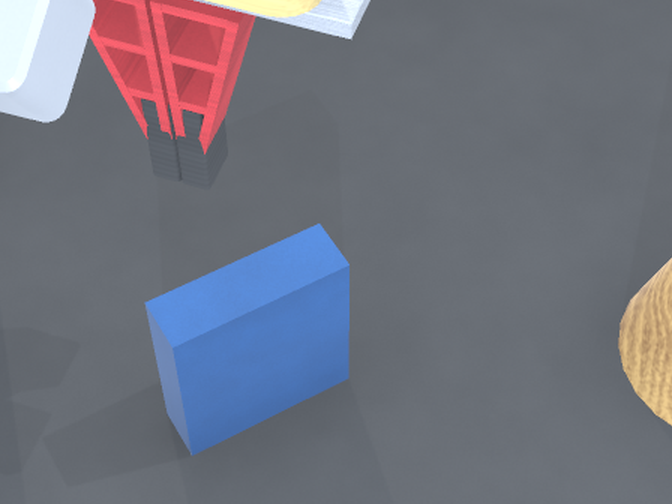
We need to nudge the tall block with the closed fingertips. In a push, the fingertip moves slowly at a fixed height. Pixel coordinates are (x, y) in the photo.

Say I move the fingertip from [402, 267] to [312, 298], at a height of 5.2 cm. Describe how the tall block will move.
It slides along with almost no turn.

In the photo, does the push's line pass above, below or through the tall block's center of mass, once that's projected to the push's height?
Through it

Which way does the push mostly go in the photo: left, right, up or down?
left
